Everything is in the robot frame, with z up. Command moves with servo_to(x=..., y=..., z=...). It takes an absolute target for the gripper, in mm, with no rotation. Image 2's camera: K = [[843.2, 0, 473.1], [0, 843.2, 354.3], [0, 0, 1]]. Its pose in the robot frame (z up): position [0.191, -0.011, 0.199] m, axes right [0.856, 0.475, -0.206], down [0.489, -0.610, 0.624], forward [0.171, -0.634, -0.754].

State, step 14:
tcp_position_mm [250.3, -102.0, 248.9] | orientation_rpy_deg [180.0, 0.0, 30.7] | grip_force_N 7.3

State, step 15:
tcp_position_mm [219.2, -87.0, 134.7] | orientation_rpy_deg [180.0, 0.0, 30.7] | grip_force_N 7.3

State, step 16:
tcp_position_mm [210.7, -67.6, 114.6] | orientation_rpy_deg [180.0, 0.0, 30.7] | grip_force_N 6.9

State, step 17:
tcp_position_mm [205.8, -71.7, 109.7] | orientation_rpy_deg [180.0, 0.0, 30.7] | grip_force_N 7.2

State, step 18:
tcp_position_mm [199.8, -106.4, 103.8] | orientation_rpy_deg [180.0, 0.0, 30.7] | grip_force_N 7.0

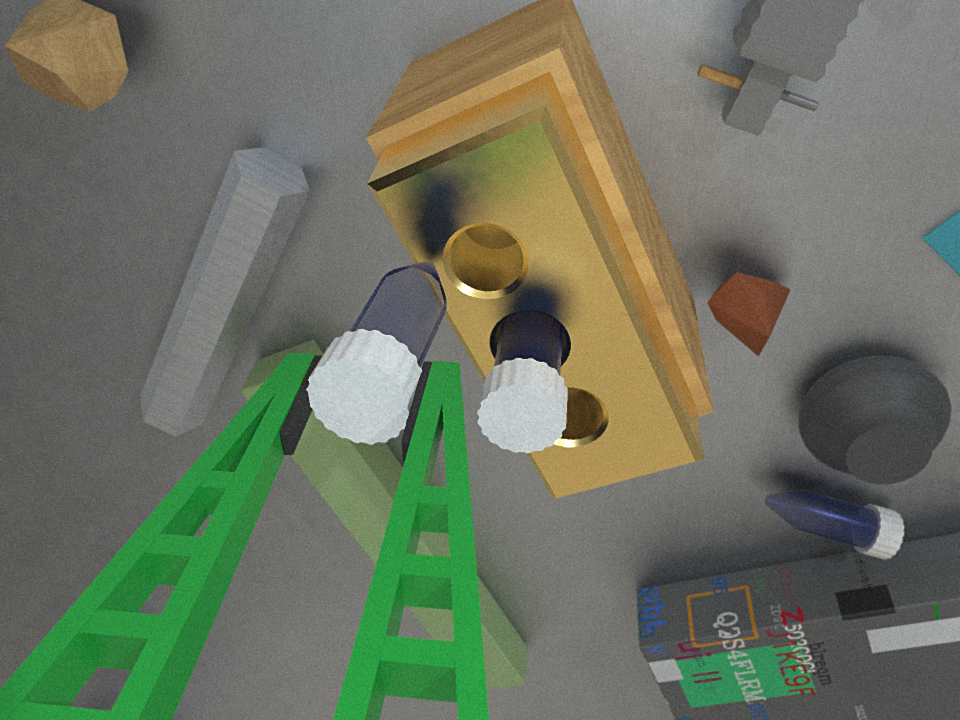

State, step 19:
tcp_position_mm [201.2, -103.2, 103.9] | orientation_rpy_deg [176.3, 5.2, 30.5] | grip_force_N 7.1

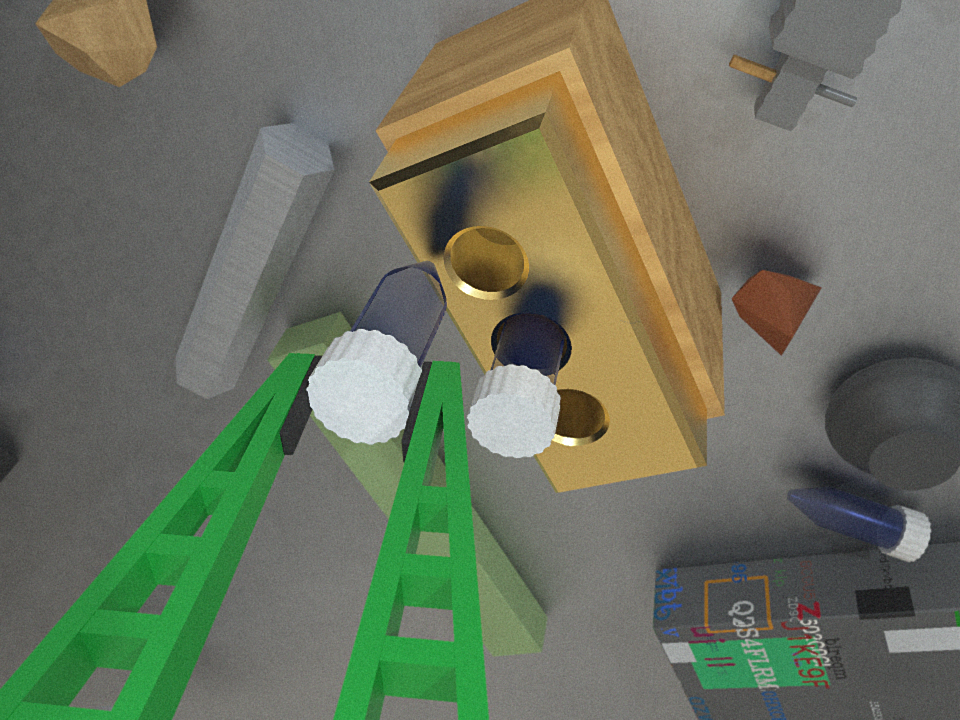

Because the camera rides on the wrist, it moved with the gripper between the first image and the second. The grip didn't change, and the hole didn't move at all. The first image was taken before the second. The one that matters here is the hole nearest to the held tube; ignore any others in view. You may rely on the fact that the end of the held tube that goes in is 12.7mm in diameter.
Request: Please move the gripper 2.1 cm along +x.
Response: servo_to(x=222.2, y=-103.2, z=103.9)
